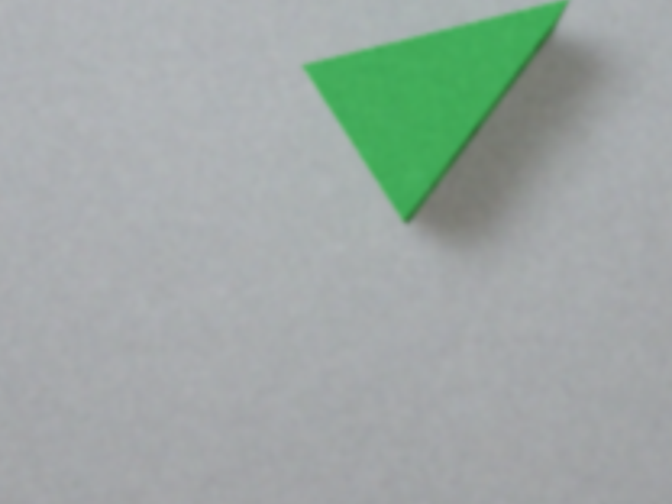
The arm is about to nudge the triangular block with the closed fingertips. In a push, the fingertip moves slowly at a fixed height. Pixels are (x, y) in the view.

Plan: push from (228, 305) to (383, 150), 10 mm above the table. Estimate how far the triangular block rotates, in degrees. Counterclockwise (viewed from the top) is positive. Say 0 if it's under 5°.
0
